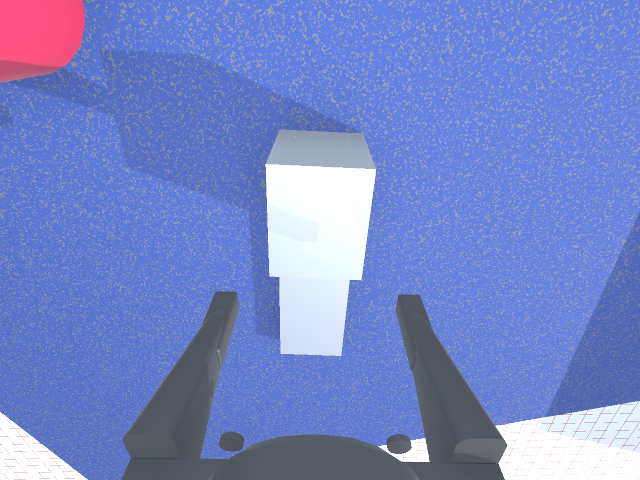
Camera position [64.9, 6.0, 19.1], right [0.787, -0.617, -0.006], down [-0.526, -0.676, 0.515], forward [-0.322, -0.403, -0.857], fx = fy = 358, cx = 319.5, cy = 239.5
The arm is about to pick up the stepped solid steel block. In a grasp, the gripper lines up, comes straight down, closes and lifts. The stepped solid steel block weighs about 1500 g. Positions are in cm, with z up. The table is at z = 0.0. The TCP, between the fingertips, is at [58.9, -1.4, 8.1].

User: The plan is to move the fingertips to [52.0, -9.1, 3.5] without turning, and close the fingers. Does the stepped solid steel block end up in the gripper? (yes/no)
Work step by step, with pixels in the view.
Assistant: Open fingertips: [260, 374] and [356, 375]
Their height above the table: 3.5 cm
Way in: clear.
Between the pads: nothing. They close 2.2 cm short of it.
Answer: no
